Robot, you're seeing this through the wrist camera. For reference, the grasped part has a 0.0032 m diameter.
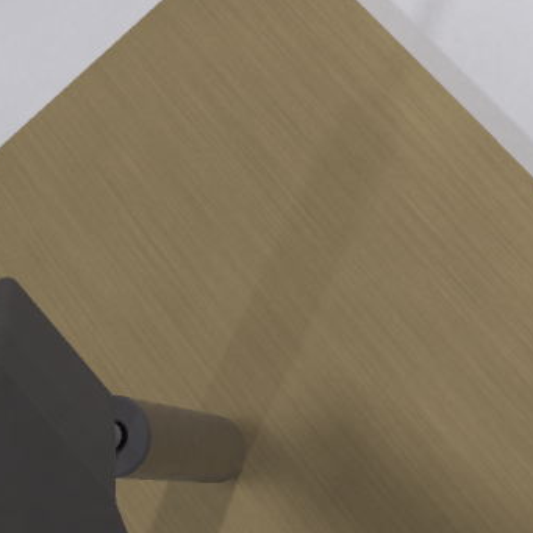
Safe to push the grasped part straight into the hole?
Yes. It's lined up and straight, so push it straight in.
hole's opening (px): [112, 436]
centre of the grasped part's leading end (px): [109, 435]
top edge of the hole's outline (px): [113, 420]
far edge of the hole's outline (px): [98, 434]
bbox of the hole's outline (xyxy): [98, 420, 126, 451]
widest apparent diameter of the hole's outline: 31 px
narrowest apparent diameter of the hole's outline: 27 px
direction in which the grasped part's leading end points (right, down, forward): [0.41, 0.30, 0.86]
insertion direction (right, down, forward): [0.41, 0.30, 0.86]
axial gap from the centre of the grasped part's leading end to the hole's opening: 1.0 mm
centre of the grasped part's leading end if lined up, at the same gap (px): [109, 435]
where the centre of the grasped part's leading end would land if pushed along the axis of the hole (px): [112, 435]
